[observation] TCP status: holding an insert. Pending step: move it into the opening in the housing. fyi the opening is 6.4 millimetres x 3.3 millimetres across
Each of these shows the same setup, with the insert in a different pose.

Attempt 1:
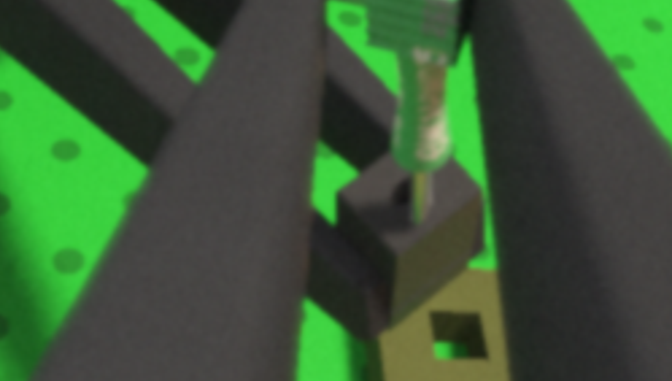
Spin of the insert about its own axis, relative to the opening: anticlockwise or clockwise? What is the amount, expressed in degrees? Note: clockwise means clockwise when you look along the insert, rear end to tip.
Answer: anticlockwise, 31°

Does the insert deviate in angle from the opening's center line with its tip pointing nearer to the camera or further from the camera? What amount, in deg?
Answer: further, 1°

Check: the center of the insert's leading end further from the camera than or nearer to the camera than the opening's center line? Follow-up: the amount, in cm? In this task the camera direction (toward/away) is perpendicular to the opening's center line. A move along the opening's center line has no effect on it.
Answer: nearer, 0.36 cm

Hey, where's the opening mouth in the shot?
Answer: [409, 189]

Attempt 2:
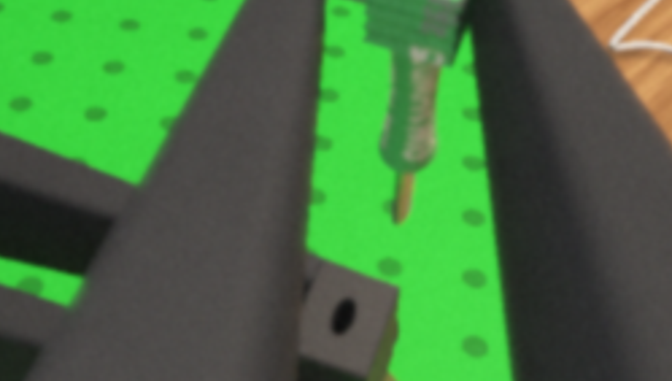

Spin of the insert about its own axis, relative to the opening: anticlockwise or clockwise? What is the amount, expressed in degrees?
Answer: 0°

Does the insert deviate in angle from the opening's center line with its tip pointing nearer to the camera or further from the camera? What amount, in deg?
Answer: further, 2°

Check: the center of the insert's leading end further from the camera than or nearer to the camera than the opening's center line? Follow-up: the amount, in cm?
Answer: further, 0.21 cm

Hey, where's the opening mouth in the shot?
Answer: [343, 316]

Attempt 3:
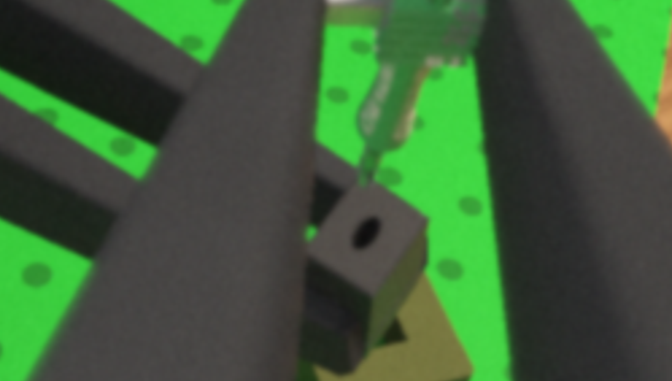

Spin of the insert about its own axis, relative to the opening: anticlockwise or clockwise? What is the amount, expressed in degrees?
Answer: anticlockwise, 36°

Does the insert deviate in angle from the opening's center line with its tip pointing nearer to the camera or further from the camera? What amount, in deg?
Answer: further, 6°

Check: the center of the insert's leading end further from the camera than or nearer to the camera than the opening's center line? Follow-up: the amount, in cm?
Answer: nearer, 0.07 cm

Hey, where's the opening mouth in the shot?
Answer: [366, 232]

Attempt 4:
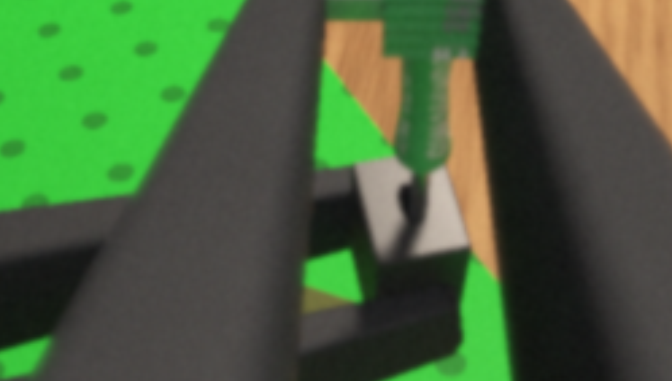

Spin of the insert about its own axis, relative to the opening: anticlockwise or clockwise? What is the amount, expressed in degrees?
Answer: clockwise, 14°

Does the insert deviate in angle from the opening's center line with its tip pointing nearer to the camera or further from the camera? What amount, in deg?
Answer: further, 1°

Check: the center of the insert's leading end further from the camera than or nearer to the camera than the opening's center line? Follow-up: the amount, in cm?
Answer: nearer, 0.07 cm

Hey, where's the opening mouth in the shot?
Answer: [410, 203]

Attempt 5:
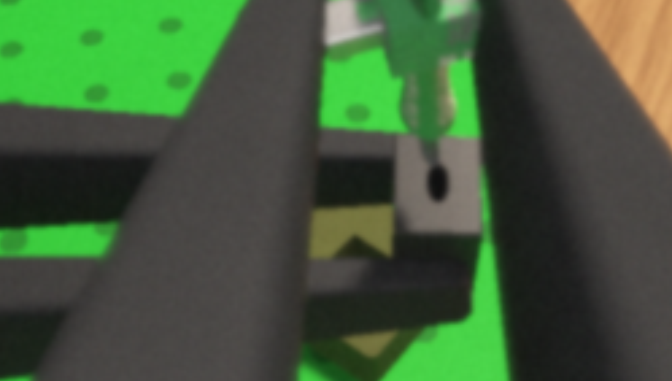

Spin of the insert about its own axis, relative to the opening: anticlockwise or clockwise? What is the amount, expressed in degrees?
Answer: anticlockwise, 17°

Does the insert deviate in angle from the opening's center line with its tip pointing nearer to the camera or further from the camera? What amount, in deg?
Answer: further, 8°

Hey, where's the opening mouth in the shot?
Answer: [437, 182]

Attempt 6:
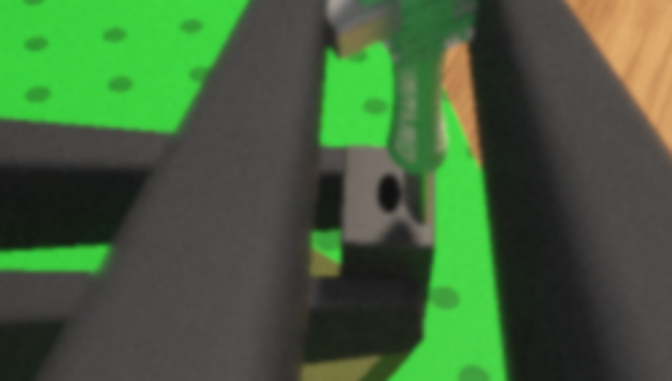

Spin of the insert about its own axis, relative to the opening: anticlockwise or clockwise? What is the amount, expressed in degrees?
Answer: anticlockwise, 31°

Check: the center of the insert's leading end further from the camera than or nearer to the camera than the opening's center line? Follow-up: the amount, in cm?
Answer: nearer, 0.40 cm

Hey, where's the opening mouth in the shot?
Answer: [389, 193]

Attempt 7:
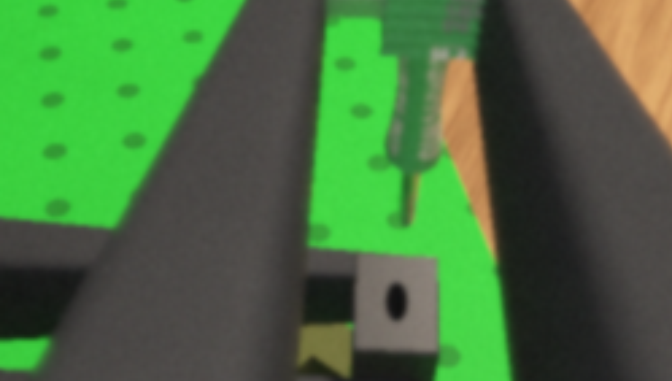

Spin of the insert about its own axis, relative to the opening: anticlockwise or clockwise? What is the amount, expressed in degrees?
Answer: 0°

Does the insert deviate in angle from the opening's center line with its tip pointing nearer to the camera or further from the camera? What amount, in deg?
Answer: 0°

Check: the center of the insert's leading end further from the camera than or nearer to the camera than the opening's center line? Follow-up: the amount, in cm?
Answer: 0.00 cm

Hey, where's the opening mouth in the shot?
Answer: [396, 301]

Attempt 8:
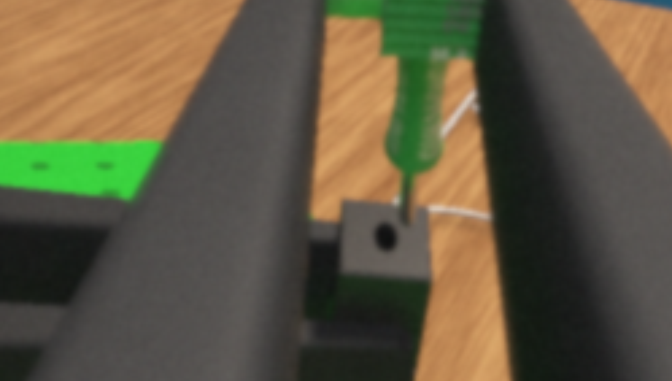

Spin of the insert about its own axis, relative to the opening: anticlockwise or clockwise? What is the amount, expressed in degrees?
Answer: 0°

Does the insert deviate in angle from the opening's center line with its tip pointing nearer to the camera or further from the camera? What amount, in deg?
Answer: further, 21°

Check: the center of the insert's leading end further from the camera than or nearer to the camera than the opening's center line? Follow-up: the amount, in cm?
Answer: nearer, 0.55 cm

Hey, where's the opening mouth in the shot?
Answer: [385, 236]
